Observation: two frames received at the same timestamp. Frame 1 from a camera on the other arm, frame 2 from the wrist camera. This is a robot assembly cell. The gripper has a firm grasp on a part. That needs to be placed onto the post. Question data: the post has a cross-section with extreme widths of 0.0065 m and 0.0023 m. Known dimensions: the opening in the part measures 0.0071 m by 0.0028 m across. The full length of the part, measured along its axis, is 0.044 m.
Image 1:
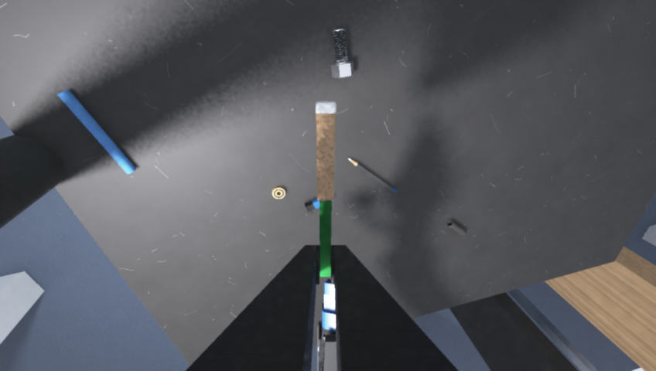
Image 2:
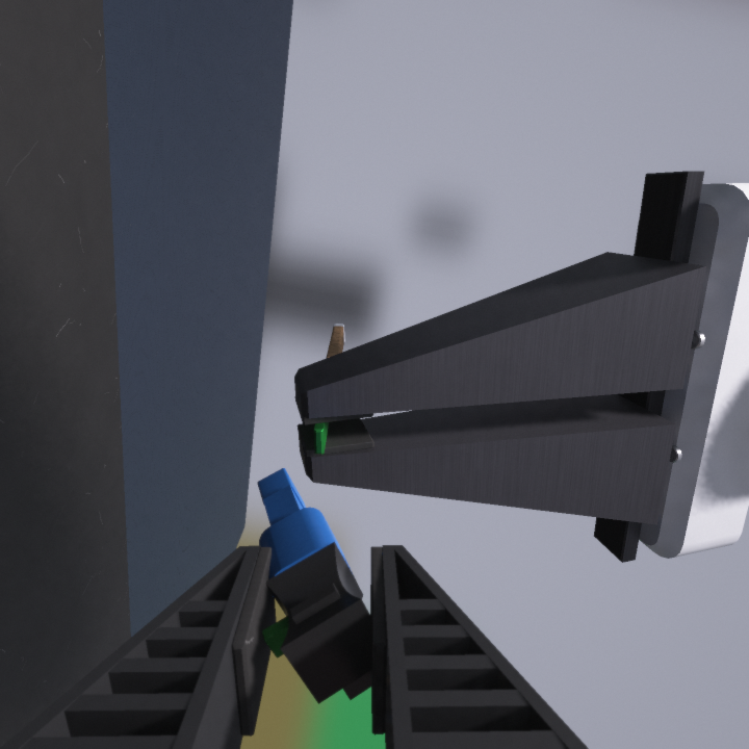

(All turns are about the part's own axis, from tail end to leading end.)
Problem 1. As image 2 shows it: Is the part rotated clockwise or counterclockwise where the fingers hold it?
Counterclockwise
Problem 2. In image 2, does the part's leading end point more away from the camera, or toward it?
Away
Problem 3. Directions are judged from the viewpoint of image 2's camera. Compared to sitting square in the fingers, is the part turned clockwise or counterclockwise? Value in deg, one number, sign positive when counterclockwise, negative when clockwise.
22
